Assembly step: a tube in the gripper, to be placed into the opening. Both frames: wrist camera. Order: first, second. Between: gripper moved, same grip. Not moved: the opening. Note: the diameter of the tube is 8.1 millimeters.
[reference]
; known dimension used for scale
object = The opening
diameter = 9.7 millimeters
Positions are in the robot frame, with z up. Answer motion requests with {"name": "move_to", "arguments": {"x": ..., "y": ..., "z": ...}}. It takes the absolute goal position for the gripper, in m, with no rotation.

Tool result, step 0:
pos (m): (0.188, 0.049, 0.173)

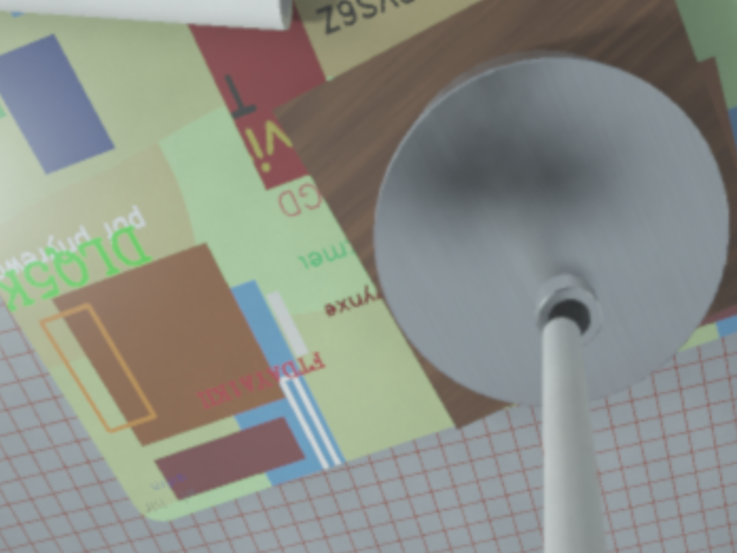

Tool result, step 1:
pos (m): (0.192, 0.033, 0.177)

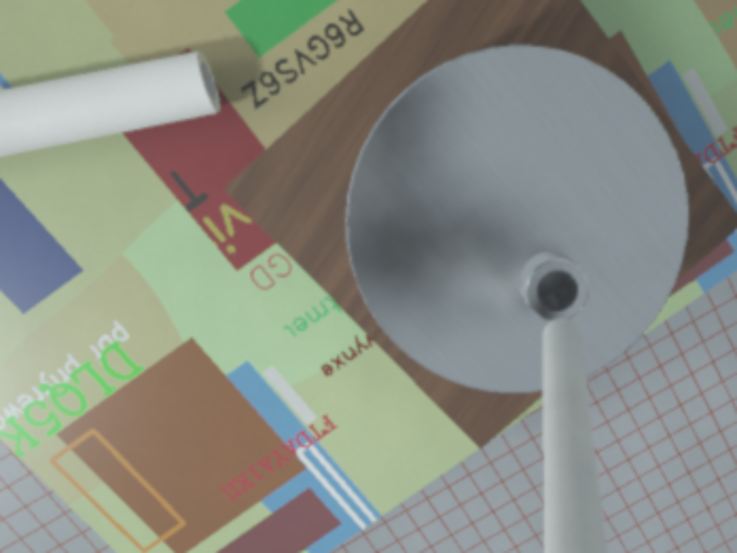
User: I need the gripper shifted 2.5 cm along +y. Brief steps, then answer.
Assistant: Now at (0.192, 0.033, 0.177)
Move by (0.000, 0.025, 0.000)
x: 0.192 + 0.000 = 0.192
y: 0.033 + 0.025 = 0.058
z: 0.177 + 0.000 = 0.177
Answer: {"name": "move_to", "arguments": {"x": 0.192, "y": 0.058, "z": 0.177}}
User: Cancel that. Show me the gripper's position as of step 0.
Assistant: (0.188, 0.049, 0.173)
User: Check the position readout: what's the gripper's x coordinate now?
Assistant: 0.192
